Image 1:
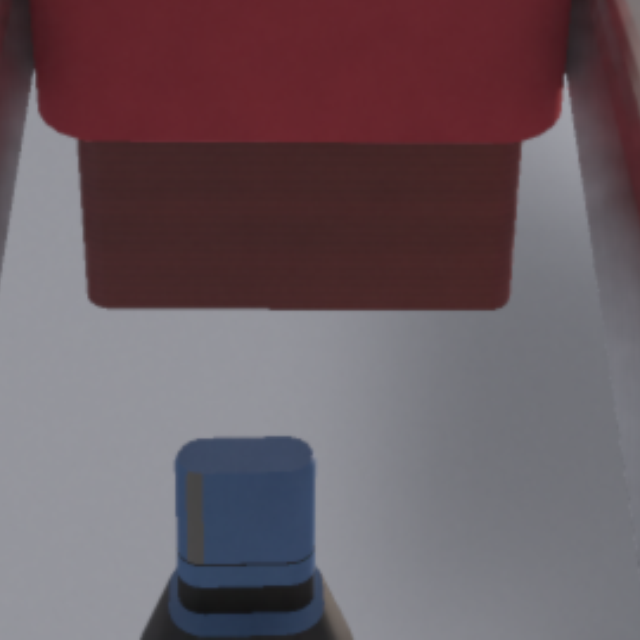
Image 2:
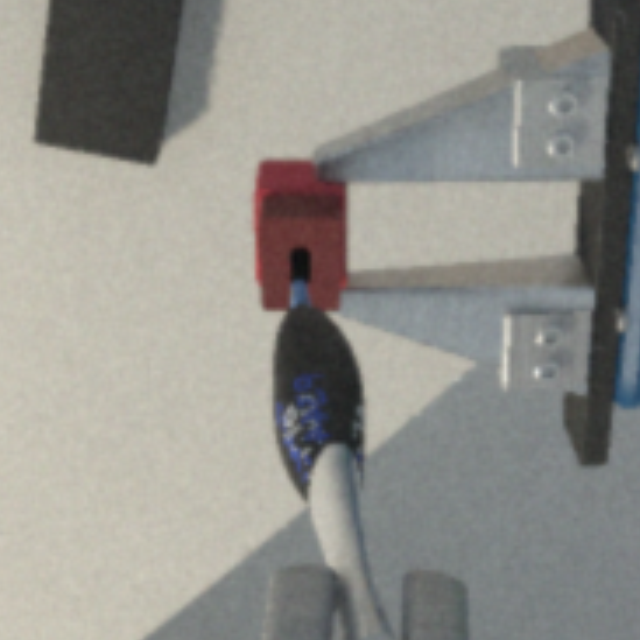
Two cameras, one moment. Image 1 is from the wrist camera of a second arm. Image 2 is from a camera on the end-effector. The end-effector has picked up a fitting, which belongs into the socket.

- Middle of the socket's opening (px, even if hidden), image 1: x=299, y=202
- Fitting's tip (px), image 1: x=245, y=454
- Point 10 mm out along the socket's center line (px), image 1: x=298, y=358
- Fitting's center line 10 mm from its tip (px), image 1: x=246, y=601
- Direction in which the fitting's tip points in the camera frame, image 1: [0.01, -0.87, -0.50]
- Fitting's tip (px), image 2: x=298, y=298
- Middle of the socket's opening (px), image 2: x=300, y=266
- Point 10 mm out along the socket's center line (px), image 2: x=299, y=293
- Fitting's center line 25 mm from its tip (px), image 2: x=312, y=379
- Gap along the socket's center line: 16.7 mm
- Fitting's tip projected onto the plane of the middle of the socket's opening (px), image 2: x=300, y=253
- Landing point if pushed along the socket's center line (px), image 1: x=241, y=202
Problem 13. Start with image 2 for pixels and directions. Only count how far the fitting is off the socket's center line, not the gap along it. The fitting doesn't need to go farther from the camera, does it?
Yes, it does.
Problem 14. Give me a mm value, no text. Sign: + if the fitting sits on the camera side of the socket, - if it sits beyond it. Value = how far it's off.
2.6
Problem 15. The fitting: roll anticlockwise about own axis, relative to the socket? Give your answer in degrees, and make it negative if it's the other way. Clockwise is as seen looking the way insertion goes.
-3
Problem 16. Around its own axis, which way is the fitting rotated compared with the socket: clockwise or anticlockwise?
Clockwise
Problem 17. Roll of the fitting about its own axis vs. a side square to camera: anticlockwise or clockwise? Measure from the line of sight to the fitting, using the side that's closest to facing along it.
Clockwise
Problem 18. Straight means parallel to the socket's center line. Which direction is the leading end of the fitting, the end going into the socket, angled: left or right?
left
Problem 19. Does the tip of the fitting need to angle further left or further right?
Further right
